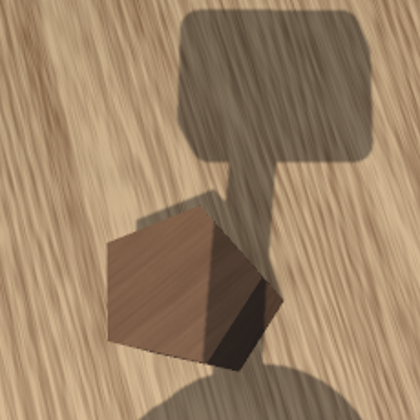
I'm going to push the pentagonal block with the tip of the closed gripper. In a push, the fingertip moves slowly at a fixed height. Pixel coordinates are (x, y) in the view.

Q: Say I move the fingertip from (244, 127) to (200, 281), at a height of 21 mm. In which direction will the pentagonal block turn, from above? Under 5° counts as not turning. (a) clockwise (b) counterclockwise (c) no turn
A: c
